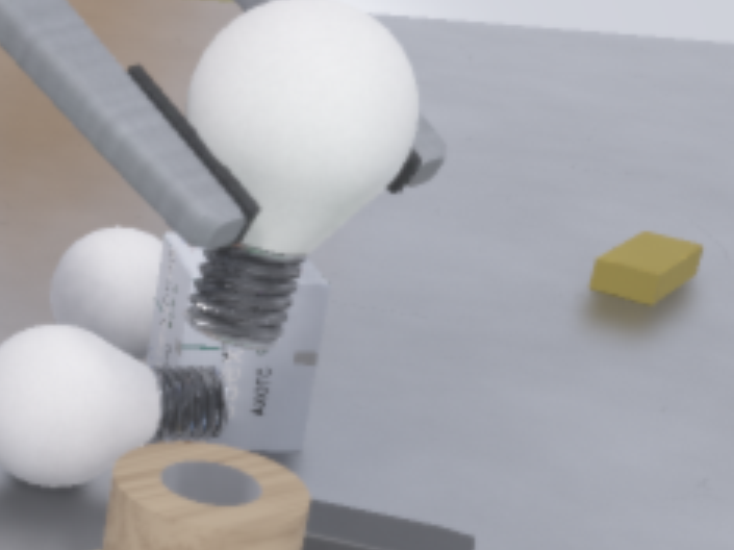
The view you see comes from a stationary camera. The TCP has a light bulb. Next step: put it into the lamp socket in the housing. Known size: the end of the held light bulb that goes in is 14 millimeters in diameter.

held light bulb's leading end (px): (230, 331)
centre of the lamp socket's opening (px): (210, 482)
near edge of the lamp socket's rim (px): (207, 504)
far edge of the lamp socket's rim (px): (213, 462)
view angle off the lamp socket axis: 65 degrees
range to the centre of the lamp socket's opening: 24.3 cm
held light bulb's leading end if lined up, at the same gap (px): (234, 332)
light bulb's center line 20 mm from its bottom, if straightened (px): (252, 191)
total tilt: 9 degrees
